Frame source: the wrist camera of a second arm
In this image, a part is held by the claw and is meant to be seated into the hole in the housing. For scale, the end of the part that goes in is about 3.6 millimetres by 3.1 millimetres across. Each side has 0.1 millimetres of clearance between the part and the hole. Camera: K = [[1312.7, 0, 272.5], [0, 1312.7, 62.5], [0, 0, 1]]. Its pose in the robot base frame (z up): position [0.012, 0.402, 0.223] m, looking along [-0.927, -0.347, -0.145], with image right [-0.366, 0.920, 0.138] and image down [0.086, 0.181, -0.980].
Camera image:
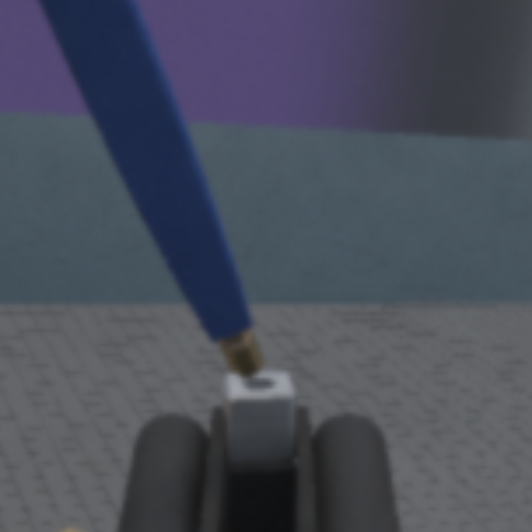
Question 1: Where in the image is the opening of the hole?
(259, 382)

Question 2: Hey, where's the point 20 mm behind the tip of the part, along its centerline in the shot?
(181, 212)

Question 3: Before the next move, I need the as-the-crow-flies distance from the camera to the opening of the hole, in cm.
14.0 cm

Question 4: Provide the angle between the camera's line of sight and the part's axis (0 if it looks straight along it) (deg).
50

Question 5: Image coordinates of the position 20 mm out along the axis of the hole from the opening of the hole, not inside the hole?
(257, 193)

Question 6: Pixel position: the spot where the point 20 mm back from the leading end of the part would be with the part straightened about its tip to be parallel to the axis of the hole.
(246, 171)

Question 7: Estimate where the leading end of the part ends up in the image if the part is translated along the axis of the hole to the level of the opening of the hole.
(249, 400)

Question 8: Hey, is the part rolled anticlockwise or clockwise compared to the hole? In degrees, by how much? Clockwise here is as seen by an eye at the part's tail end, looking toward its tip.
Hard to tell from this view: somewhere between 23° clockwise and 23° anticlockwise. A closer look or another angle would help.

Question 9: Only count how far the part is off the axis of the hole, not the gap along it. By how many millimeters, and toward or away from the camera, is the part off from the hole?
4.6 mm toward the camera.

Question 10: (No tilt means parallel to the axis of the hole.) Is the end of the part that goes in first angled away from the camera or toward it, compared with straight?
away

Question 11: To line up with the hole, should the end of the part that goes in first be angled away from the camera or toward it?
toward

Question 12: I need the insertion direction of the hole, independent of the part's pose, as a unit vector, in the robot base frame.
[-0.05, 0.14, -0.99]

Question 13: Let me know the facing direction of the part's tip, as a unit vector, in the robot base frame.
[-0.48, 0.27, -0.84]

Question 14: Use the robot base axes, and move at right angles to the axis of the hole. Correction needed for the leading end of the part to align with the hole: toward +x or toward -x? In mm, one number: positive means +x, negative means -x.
-4.6

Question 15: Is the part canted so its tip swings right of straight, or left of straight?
Right

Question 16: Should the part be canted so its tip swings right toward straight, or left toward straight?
Left

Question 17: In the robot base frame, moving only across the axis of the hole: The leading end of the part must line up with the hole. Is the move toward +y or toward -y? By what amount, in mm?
0.8 mm -y

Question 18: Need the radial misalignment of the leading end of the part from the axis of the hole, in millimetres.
4.7

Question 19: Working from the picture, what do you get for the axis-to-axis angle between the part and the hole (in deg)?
27
